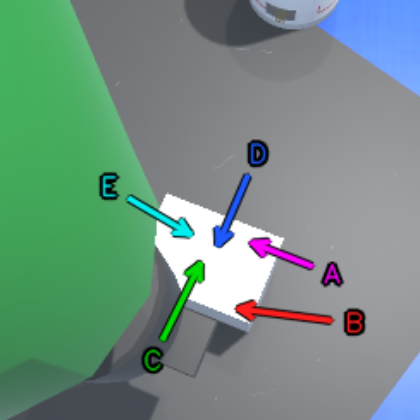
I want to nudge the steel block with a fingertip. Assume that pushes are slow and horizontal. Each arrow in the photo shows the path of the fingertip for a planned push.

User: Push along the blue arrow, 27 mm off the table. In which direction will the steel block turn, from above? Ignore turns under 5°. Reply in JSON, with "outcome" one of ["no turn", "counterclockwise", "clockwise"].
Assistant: {"outcome": "no turn"}

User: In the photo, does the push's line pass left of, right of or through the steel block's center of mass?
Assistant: Through it

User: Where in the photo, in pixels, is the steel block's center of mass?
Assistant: (210, 267)

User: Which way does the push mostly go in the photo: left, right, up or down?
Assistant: down

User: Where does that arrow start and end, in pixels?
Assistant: From (247, 176) to (218, 244)
